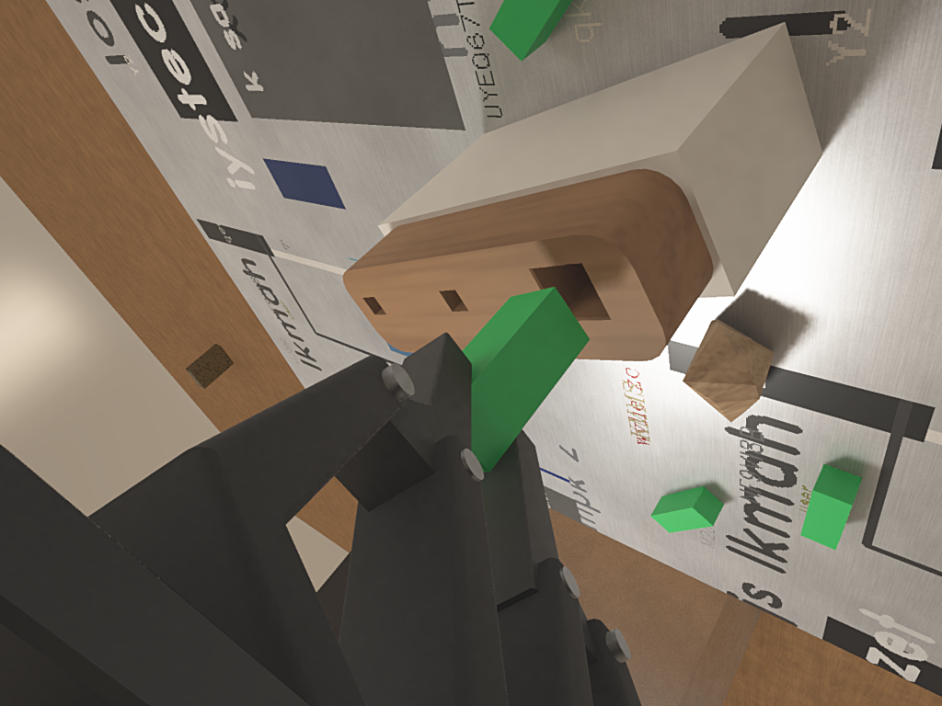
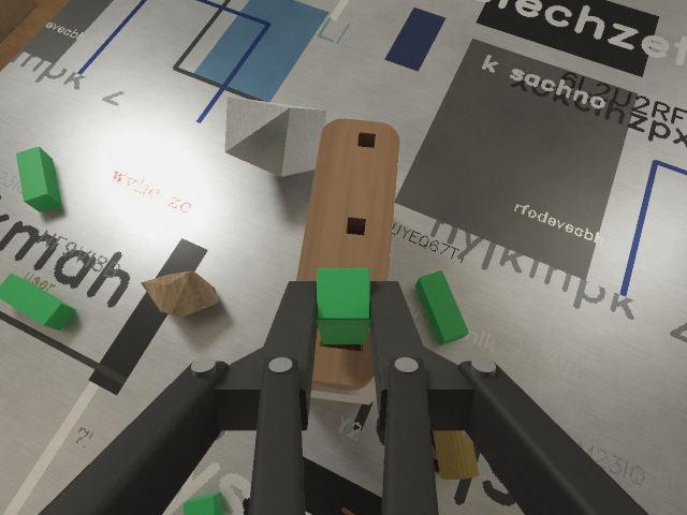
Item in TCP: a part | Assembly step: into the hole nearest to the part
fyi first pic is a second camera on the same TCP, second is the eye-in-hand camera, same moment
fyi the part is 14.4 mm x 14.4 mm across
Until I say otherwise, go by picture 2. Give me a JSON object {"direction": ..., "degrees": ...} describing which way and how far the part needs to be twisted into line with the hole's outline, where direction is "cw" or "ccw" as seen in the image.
{"direction": "cw", "degrees": 7}
